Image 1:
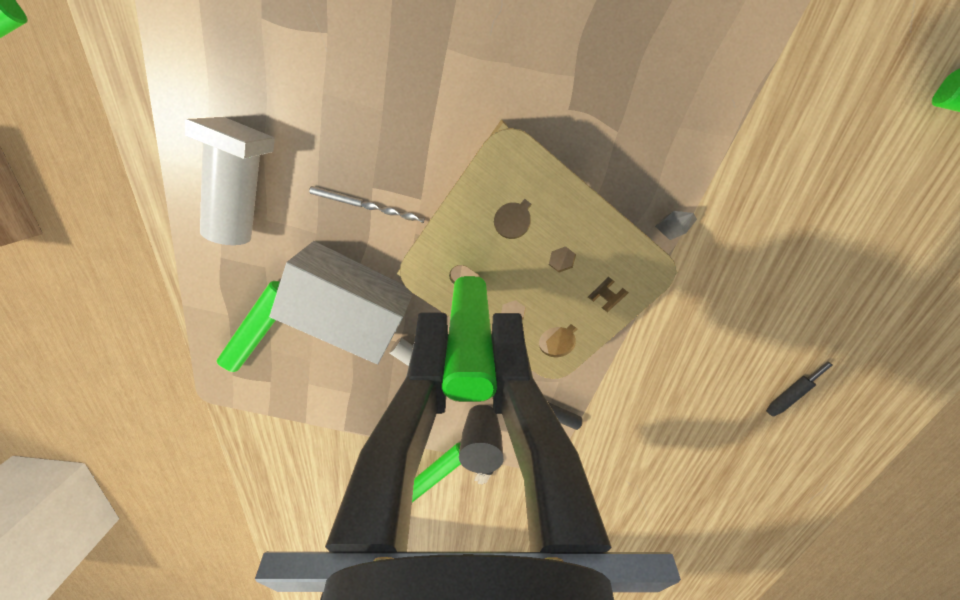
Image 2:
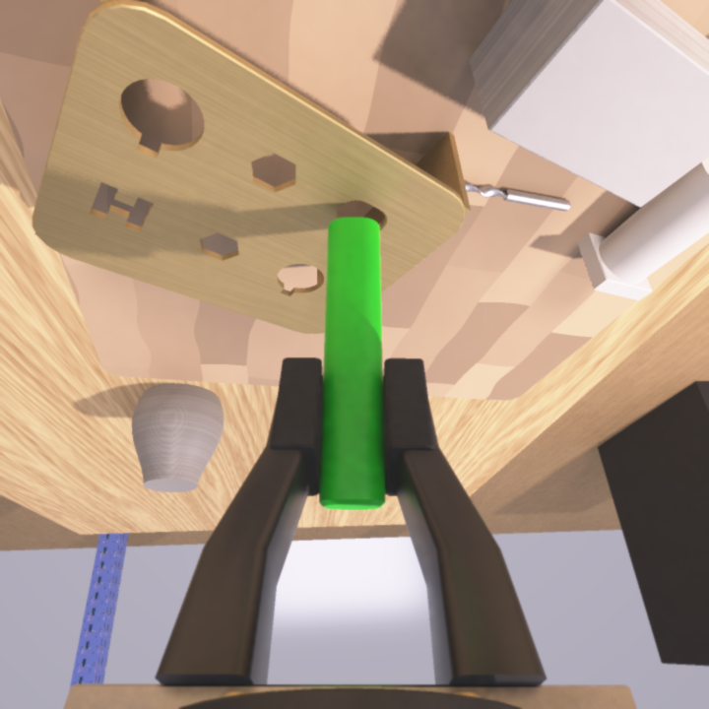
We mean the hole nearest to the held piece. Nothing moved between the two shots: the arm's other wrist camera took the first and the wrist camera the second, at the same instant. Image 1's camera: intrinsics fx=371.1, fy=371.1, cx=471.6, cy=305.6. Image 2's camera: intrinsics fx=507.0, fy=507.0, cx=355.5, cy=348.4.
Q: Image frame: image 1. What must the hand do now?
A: Tilt the held piece's tail end 2° left and 5° away from the camera, pivoting on its tip. Turn it 36° clockwise, as seen from its tail end. Move the held piece 3.1 mm left and 1.2 mm towards the camera. Then push it straight in.
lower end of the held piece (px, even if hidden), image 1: x=470, y=285
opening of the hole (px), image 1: x=465, y=278
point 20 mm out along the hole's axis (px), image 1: x=462, y=295
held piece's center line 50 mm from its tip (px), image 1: x=469, y=328
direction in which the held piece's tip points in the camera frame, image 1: [0.00, -0.41, 0.91]
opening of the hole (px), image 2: x=361, y=217
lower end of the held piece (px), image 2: x=353, y=226
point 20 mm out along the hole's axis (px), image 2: x=365, y=263
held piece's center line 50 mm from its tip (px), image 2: x=353, y=361
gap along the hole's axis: 5.2 mm
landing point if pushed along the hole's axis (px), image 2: x=353, y=214
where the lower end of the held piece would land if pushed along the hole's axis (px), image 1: x=470, y=281
